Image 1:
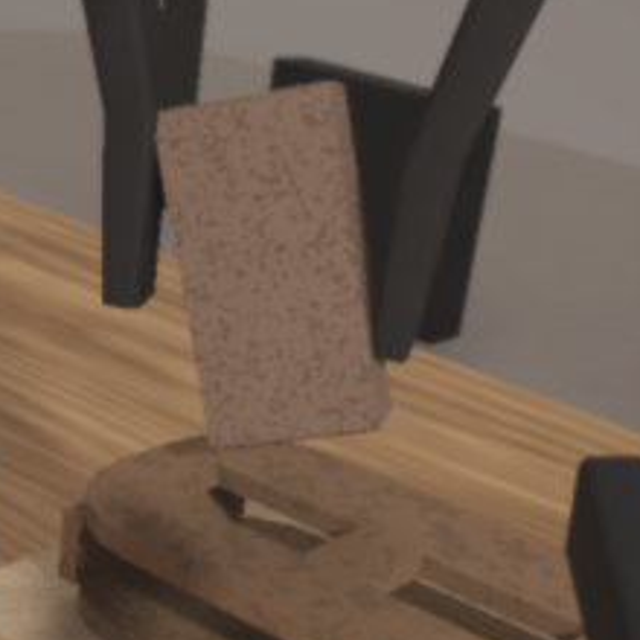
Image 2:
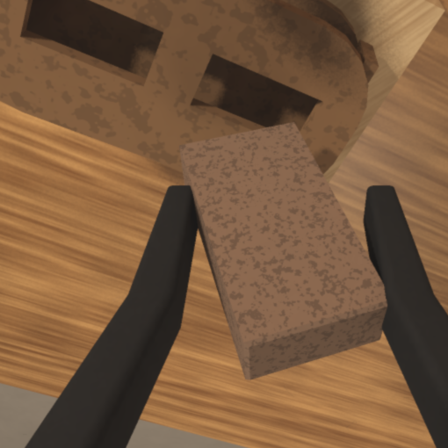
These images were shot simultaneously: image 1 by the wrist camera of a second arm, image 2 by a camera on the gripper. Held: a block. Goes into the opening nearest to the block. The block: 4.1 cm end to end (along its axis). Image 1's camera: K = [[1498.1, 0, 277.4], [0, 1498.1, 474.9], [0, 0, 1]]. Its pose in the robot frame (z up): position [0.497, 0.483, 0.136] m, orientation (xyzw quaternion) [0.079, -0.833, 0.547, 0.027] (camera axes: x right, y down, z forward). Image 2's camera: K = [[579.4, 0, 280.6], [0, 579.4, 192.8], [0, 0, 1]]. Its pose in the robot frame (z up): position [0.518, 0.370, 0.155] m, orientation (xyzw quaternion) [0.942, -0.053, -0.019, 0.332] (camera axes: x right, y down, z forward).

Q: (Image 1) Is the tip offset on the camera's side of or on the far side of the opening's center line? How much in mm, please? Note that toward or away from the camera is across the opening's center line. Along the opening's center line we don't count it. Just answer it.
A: 5.0 mm to the far side
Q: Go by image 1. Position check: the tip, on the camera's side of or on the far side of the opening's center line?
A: Far side
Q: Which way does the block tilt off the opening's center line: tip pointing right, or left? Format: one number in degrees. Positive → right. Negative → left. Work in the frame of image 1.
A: 17
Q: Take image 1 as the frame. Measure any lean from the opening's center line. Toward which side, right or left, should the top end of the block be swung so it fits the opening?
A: right
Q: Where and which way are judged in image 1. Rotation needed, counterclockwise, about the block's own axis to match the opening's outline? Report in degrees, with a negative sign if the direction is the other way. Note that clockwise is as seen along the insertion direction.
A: -26
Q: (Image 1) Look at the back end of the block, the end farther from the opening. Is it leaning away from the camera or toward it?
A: Away
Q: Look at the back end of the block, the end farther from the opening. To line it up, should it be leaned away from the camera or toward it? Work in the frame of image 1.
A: Toward it
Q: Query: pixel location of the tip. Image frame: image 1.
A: (303, 432)
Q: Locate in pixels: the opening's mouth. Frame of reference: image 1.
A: (259, 506)
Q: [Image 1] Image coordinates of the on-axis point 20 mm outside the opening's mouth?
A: (280, 355)
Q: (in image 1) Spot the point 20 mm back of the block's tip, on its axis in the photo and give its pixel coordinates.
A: (277, 274)
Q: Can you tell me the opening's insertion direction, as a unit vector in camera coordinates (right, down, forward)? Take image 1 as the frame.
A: [-0.13, 0.91, 0.40]
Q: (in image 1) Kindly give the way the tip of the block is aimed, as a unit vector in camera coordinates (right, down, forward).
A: [0.16, 0.96, 0.21]
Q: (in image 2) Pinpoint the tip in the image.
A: (238, 153)
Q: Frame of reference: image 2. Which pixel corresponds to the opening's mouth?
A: (256, 103)
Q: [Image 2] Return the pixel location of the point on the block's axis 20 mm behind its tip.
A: (271, 231)
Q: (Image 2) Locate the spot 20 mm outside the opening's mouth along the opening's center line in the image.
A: (252, 164)
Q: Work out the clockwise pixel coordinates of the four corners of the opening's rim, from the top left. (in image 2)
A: (212, 53), (323, 101), (295, 147), (190, 105)
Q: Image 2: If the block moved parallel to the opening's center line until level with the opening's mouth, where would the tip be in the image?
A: (240, 128)
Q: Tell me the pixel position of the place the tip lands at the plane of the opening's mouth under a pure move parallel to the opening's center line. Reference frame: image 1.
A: (293, 495)
